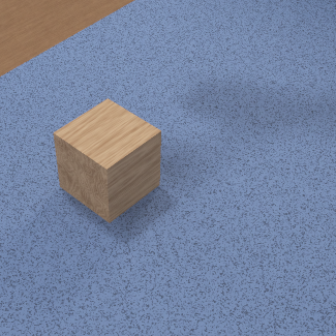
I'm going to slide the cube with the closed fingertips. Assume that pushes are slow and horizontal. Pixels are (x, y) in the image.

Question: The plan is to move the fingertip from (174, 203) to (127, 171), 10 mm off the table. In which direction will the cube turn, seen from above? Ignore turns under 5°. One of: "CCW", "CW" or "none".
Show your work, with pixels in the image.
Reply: In the image, it goes mostly left.
The center of mass is at (108, 159). Projected to the push's height, it's at (109, 177).
The push's line passes above the center of mass.
Pushing left, above the center of mass, turns it counterclockwise.
Answer: CCW
